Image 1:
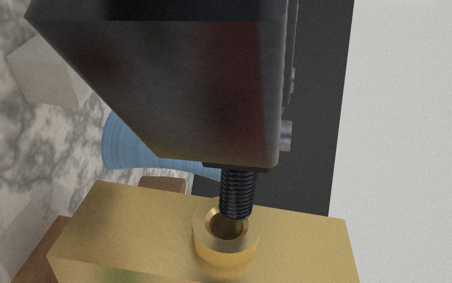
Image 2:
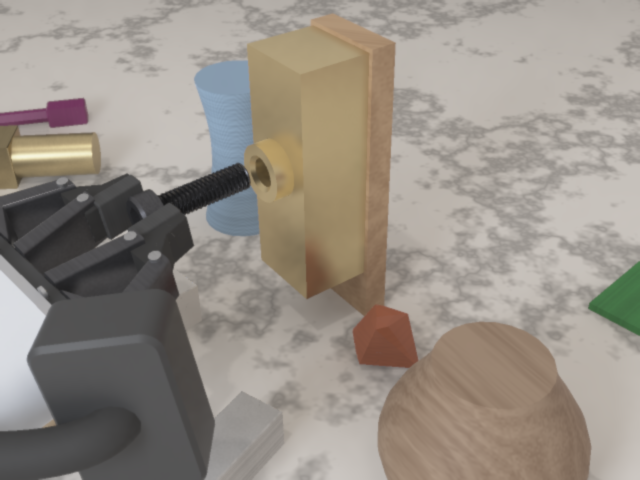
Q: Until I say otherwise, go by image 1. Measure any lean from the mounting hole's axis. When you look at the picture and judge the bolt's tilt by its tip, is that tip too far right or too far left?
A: The tip is too far right.
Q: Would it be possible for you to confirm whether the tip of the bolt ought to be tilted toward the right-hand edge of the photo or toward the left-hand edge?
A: It ought to be tilted toward the left-hand edge.
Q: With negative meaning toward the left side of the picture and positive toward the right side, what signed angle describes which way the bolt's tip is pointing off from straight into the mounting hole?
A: +1.7°
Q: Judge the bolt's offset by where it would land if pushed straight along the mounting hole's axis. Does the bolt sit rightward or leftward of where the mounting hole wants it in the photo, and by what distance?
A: Rightward, 2.2 mm
